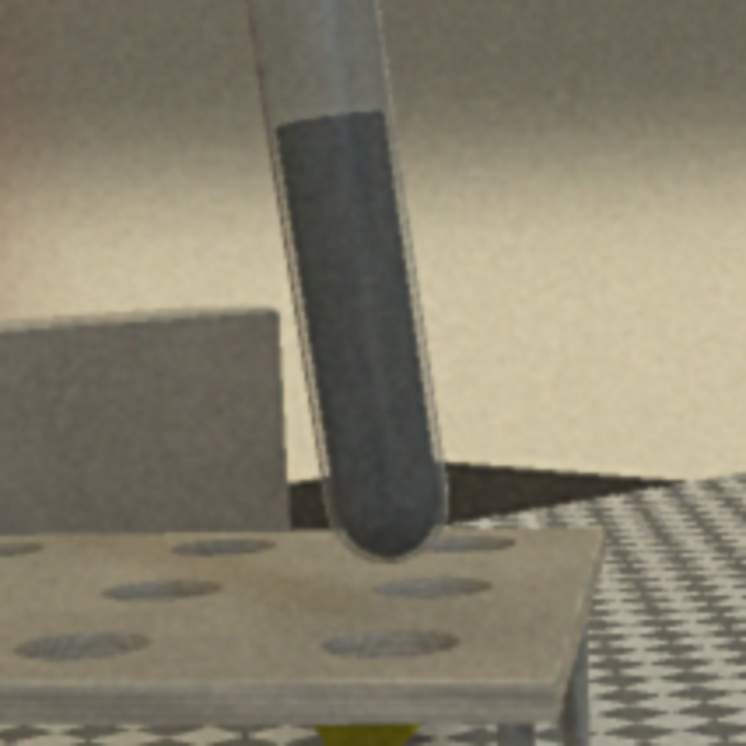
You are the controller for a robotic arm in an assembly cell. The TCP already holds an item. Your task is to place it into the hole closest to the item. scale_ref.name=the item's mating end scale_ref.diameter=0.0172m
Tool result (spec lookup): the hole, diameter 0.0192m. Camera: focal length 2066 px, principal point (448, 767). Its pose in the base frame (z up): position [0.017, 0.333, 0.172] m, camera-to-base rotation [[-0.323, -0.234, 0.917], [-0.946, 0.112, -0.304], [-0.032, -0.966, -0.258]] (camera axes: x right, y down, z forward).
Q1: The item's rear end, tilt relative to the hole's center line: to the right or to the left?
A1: left

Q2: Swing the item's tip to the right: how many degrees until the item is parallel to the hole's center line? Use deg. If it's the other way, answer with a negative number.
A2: -6

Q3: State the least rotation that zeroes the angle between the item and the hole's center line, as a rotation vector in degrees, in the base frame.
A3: [6, -3, 0]

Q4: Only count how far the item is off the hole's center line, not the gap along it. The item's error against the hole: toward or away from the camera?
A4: Away

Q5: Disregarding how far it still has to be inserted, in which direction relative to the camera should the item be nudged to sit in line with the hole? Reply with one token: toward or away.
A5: toward

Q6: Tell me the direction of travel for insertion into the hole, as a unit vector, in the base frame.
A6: [0.00, 0.00, -1.00]

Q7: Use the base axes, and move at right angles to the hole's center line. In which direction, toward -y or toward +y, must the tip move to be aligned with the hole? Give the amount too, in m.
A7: 0.004 m +y

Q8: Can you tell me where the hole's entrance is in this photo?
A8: (390, 643)

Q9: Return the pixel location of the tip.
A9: (396, 561)

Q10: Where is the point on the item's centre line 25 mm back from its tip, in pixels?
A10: (369, 381)

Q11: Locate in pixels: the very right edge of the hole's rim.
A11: (460, 640)

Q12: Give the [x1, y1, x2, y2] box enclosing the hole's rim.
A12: [320, 629, 460, 658]

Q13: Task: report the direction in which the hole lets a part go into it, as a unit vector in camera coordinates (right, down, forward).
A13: [0.03, 0.97, 0.26]

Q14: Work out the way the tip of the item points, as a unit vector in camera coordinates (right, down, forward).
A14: [0.14, 0.96, 0.23]

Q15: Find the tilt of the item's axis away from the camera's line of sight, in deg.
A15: 82

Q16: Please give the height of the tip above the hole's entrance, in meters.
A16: 0.009

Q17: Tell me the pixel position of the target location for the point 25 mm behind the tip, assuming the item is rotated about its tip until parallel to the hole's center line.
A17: (389, 380)

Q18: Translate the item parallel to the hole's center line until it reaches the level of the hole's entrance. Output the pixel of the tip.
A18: (398, 628)

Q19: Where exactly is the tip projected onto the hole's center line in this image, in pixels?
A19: (387, 574)
